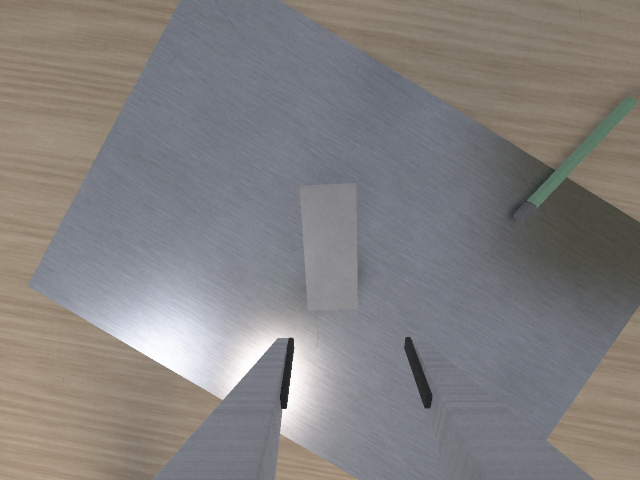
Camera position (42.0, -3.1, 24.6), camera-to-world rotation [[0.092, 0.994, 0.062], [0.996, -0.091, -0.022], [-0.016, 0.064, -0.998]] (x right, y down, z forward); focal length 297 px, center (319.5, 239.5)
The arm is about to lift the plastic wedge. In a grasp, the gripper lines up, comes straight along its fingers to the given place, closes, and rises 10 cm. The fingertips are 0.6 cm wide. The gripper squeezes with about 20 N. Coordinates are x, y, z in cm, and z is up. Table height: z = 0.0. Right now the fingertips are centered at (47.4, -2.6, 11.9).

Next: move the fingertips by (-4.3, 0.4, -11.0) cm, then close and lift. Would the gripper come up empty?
Yes
